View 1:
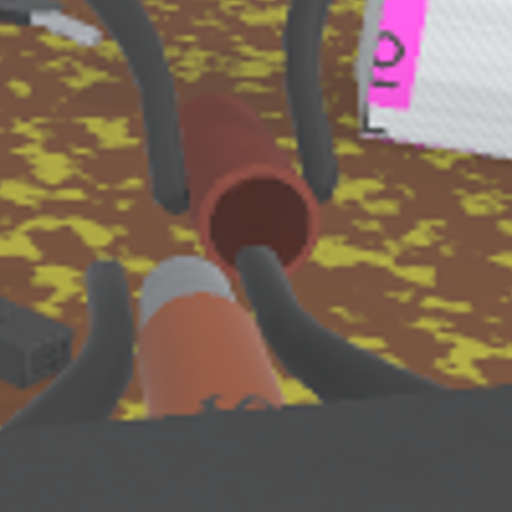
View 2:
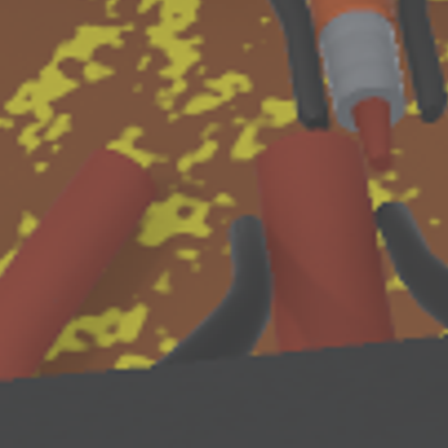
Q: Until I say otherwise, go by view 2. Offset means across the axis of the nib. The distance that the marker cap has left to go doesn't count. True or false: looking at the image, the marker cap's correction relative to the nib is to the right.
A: True
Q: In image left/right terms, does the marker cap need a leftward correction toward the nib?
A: No
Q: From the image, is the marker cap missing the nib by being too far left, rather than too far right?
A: Yes
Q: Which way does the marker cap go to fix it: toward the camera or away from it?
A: Away from the camera, 4.9 mm.
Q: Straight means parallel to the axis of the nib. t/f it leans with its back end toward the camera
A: false
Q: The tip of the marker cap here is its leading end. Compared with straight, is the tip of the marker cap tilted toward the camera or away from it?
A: The tip is tilted 3.1° toward the camera.
